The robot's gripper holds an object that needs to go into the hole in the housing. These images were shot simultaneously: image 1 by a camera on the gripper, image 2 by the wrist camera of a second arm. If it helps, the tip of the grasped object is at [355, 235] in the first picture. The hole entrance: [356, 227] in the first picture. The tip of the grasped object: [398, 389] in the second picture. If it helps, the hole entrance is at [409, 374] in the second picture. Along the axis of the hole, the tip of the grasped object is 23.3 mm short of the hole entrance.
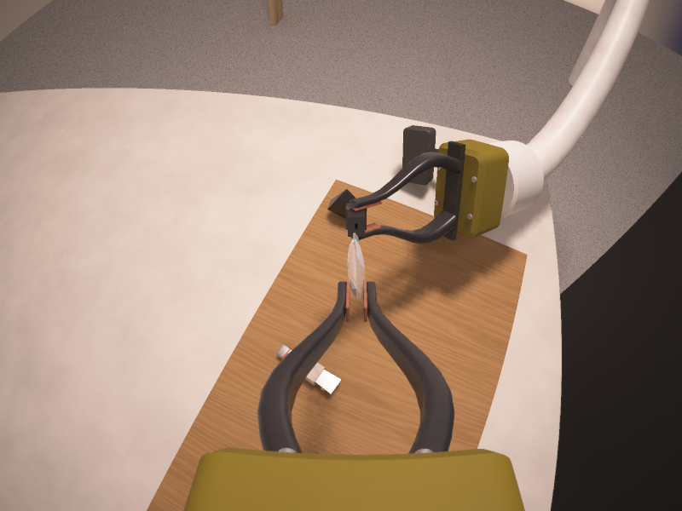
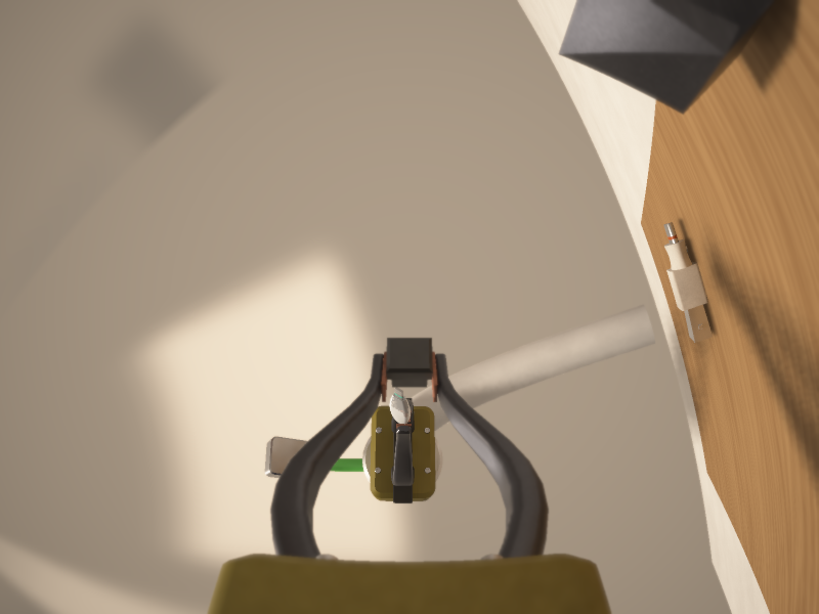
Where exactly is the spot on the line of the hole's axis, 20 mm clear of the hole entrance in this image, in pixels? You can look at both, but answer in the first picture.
[356, 240]
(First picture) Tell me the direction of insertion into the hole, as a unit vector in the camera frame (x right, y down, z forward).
[0.03, -0.49, 0.87]
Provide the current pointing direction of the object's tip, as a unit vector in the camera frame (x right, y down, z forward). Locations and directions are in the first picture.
[0.03, -0.49, 0.87]
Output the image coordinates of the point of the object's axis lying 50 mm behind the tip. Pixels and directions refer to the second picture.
[400, 415]
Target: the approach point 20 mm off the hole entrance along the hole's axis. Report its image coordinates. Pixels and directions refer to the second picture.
[409, 388]
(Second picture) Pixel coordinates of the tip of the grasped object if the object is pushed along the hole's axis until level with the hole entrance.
[397, 373]
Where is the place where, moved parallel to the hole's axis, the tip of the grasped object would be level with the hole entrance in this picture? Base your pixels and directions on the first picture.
[355, 220]
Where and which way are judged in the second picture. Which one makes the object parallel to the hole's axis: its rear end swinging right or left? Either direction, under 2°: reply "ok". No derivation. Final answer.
ok
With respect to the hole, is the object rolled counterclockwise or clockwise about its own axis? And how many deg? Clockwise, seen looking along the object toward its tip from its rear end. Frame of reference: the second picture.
counterclockwise, 32°
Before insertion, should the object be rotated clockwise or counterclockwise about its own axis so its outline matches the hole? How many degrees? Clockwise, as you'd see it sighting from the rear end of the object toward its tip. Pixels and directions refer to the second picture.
clockwise, 32°
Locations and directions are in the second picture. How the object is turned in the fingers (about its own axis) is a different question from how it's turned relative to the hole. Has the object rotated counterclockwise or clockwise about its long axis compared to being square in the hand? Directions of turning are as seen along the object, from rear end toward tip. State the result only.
counterclockwise
